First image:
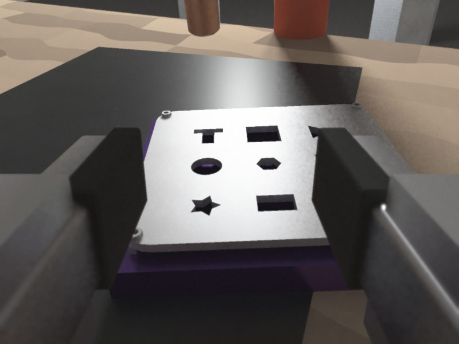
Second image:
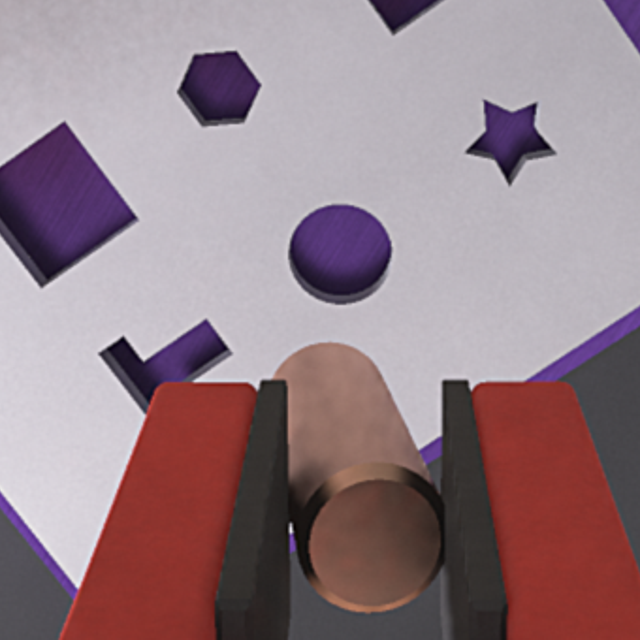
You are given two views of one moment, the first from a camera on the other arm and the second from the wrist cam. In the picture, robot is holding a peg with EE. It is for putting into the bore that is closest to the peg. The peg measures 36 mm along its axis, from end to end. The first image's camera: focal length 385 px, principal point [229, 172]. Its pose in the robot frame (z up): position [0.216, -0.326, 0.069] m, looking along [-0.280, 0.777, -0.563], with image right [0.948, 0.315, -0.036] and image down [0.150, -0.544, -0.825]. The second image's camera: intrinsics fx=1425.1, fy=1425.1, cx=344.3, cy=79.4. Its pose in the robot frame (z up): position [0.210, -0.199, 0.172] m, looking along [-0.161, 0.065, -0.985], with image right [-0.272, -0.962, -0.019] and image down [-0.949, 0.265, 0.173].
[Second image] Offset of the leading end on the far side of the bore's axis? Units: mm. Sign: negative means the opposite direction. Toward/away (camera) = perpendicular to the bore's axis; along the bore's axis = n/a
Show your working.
The second image: leading end at [325, 398], bore at [340, 254]
The first image: leading end at [204, 30], bore at [206, 166]
Let g be the gap along the axis, d the offset away from the second image's camera, and s the offset to the right in the second image
s ≈ -0.4 mm
In the second image it looks 15.1 mm out along the axis: 0.29 g + 0.96 d = 15.1
In the first image it looks 54.1 mm out along the axis: 0.84 g + 0.38 d - 0.39 s = 54.1
Solving: g = 66.1 mm, d = -4.3 mm
Final answer: -4.3
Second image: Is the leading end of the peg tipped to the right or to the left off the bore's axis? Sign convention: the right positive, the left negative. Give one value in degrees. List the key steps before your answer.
Leading end at [325, 398]
30 mm back along its center line: [365, 514]
If it were straight, that would be at [314, 537]
The difference has a component of 49.4 px to the right
At about 11.8 px/mm, that's 49.4 / 11.8 = 4.2 mm
Its back end leans asin(4.2 / 30) = 8° that way, so its leading end points to the left
Final answer: -8
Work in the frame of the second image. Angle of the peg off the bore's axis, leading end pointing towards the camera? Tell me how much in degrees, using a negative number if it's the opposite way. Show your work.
Leading end at [325, 398]
30 mm back along its center line: [365, 514]
If it were straight, that would be at [314, 537]
The difference has a component of 24.9 px nearer to the camera
At about 10.98 px/mm, that's 24.9 / 10.98 = 2.3 mm
Its back end leans asin(2.3 / 30) = 4° that way, so its leading end points further from the camera
Final answer: -4
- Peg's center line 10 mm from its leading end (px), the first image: [201, 5]
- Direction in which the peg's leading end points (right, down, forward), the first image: [0.06, 0.73, 0.68]
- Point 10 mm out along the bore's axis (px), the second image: [338, 274]
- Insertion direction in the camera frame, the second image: [0.02, -0.17, 0.98]
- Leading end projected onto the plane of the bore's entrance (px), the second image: [340, 225]
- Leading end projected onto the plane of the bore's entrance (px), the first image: [214, 168]
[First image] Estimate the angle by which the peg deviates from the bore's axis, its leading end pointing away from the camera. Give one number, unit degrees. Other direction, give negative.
9
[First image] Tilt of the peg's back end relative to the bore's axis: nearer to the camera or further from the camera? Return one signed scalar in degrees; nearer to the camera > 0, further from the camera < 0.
9
